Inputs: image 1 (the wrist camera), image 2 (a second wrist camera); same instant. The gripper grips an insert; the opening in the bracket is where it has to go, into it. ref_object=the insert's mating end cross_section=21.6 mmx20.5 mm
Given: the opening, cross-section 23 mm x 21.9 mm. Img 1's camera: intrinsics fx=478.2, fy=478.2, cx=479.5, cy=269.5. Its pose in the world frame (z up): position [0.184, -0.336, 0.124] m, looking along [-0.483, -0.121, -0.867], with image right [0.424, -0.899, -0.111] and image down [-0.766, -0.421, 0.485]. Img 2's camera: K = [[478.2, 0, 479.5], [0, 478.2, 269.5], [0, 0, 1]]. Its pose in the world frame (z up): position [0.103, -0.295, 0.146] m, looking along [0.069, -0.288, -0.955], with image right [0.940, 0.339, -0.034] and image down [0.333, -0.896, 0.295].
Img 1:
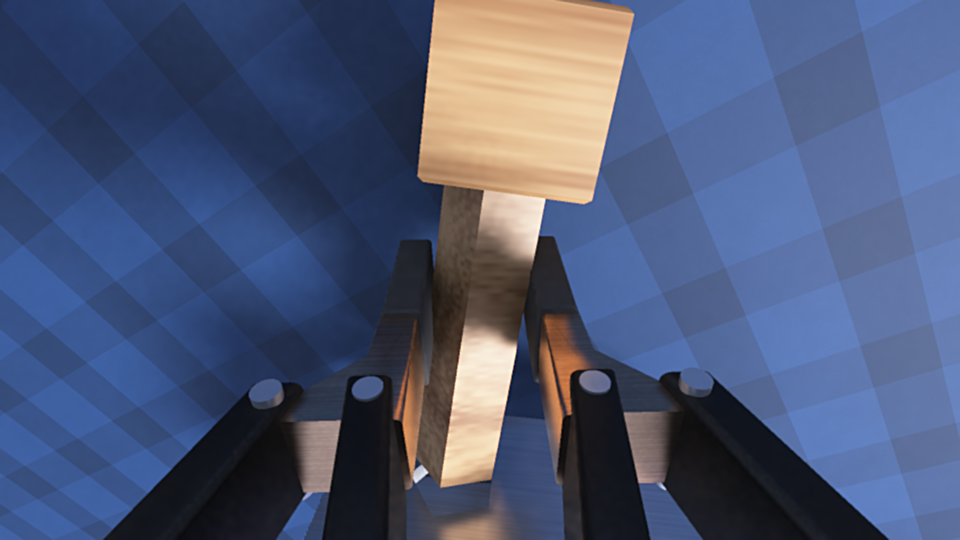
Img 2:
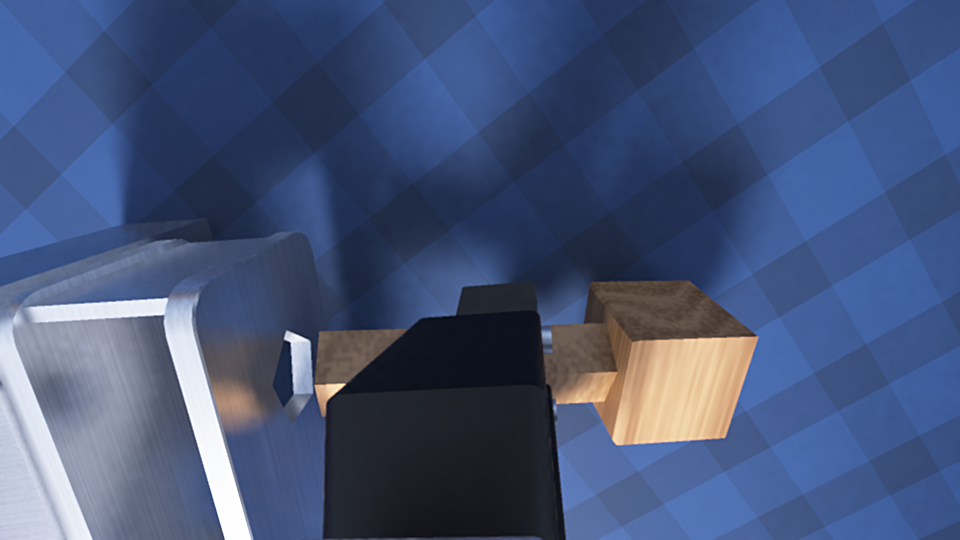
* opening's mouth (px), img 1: (454, 478)
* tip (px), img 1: (455, 457)
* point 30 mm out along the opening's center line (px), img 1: (453, 395)
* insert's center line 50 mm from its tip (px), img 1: (482, 282)
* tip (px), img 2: (323, 369)
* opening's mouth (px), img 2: (295, 374)
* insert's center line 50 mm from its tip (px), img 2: (516, 362)
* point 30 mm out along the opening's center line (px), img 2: (413, 368)
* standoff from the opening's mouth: 6.5 mm
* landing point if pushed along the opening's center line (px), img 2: (298, 371)
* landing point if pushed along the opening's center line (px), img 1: (455, 473)
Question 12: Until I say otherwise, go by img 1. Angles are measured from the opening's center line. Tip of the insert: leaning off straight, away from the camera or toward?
Toward
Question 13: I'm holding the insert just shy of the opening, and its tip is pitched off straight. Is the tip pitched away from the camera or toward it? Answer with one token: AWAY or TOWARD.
TOWARD
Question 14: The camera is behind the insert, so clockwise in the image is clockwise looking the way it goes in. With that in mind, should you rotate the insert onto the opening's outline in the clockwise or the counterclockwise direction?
Rotate it in the clockwise direction.
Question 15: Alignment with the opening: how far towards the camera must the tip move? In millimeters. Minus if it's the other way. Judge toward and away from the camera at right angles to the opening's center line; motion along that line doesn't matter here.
1.5
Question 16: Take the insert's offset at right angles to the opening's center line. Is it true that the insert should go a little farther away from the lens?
No
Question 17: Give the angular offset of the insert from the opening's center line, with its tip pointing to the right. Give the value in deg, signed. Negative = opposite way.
-8
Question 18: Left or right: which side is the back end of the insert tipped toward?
Right
